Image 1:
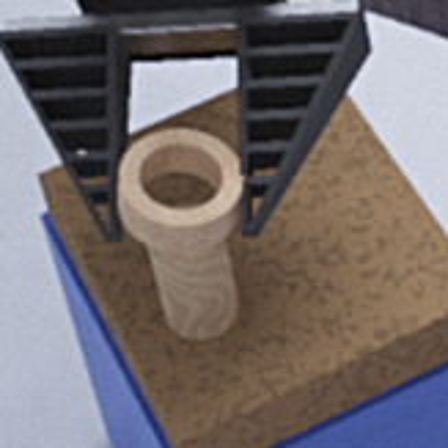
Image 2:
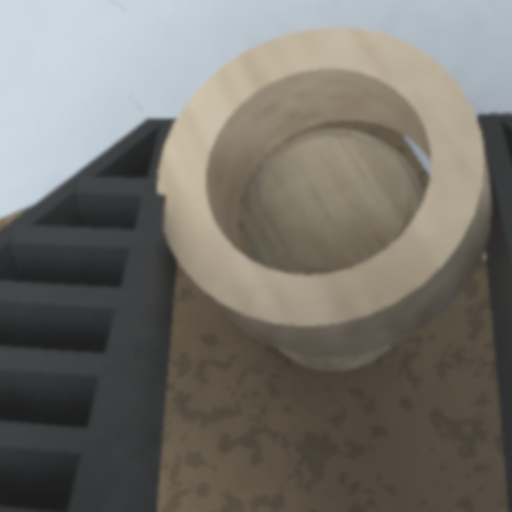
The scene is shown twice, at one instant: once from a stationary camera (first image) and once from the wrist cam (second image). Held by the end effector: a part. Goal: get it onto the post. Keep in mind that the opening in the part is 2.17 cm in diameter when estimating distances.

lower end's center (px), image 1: (179, 204)
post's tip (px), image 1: (183, 228)
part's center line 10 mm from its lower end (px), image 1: (180, 179)
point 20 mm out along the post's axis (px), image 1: (171, 179)
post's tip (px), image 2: (333, 200)
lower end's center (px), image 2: (339, 212)
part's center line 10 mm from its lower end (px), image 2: (319, 173)
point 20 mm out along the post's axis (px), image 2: (332, 115)
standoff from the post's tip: 5 mm
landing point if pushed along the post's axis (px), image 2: (339, 231)
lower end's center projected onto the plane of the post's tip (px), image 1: (182, 217)
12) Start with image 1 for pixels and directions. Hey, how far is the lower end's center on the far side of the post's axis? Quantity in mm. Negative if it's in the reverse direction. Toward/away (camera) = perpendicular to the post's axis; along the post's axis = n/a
4
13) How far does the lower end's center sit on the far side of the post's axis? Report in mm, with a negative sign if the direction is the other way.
4
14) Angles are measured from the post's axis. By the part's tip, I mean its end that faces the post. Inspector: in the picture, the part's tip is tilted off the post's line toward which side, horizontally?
Left
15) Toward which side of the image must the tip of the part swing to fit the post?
Right
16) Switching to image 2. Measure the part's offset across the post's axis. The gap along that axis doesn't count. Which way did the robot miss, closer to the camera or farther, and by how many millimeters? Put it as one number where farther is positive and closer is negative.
-4 mm
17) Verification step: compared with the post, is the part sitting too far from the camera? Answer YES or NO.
NO
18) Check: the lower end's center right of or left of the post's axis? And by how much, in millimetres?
right, 1 mm
